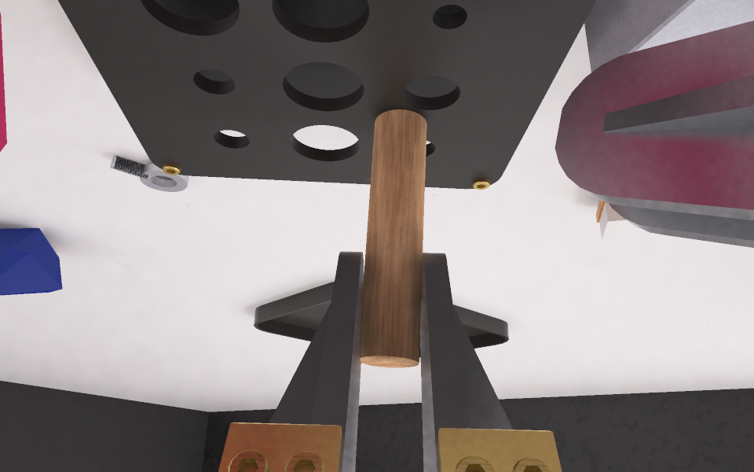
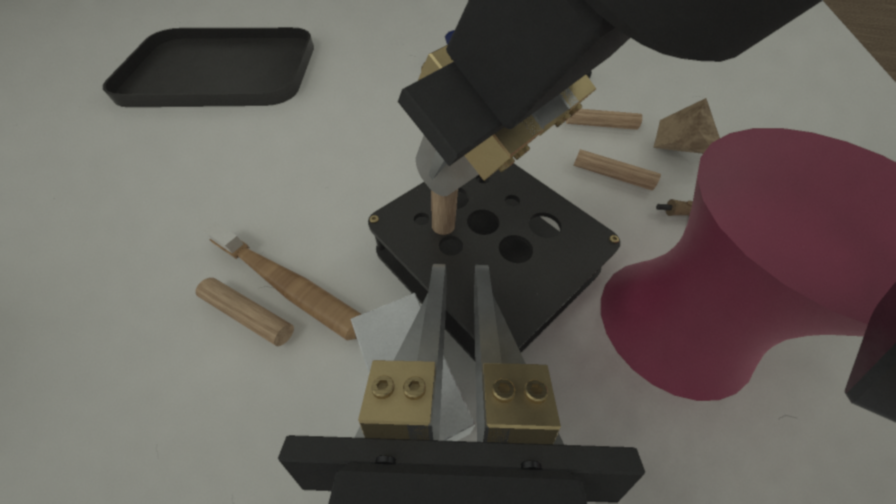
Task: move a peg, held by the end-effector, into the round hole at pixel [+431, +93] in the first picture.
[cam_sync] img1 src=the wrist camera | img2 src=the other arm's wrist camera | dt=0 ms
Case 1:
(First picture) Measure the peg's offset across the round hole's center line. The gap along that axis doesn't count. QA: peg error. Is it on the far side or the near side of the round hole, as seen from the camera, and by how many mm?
Far side, 12.7 mm

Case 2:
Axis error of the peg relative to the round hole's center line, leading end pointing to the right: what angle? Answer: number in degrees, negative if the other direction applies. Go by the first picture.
2

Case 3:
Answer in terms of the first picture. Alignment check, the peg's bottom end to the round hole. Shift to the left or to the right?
Right

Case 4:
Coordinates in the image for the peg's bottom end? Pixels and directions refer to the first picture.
[400, 124]

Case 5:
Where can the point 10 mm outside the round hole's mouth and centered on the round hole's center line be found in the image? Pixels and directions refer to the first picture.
[431, 129]

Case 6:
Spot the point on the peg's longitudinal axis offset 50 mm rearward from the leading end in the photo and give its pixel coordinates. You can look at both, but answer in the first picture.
[391, 308]

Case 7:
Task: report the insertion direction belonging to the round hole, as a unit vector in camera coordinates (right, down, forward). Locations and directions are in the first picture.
[0.03, -0.92, 0.39]

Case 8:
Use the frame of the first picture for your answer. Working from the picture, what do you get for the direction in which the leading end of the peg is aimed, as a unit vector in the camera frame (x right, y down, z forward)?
[0.06, -0.92, 0.39]

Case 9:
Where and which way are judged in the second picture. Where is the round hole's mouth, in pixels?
[450, 245]

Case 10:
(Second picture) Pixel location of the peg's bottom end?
[443, 225]

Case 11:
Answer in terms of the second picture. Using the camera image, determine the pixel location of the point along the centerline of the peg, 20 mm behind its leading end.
[444, 202]

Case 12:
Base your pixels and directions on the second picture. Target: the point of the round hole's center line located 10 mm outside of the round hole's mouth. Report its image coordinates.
[451, 235]

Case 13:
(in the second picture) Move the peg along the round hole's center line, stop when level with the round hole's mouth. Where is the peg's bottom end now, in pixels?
[443, 225]

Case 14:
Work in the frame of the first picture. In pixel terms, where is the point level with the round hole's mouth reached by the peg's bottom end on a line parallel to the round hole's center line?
[400, 123]

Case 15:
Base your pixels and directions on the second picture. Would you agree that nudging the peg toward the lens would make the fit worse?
No

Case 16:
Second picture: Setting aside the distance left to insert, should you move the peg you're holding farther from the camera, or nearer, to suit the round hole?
Nearer

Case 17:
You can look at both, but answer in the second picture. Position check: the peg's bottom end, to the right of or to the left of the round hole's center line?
Left

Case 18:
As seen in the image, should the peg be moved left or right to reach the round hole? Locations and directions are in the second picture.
Right
